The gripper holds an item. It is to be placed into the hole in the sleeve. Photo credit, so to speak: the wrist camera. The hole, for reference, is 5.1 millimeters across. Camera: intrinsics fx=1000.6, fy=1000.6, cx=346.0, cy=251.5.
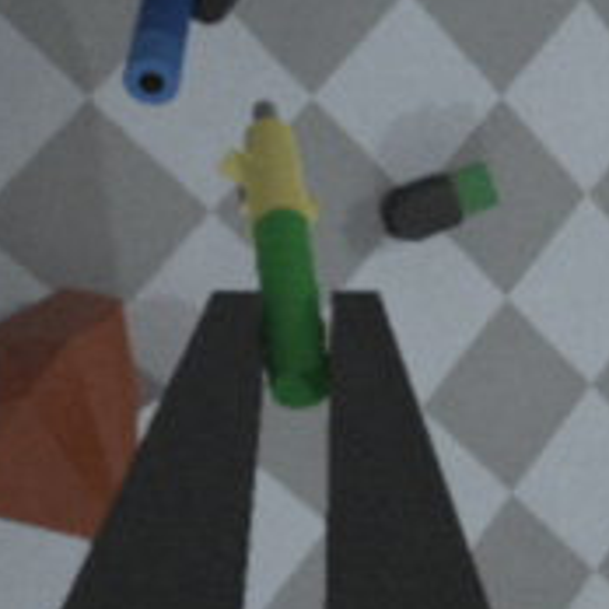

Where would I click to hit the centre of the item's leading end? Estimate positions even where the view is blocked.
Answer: (264, 109)

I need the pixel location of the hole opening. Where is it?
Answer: (151, 83)

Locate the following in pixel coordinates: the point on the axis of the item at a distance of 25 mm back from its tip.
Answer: (276, 198)

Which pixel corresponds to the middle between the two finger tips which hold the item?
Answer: (297, 318)

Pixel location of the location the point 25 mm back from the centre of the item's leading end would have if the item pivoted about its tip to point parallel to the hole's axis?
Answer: (259, 199)

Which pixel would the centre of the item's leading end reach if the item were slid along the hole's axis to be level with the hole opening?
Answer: (265, 89)

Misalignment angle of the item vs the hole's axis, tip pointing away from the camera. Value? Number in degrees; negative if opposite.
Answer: +1

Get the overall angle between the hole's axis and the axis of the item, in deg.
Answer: 6
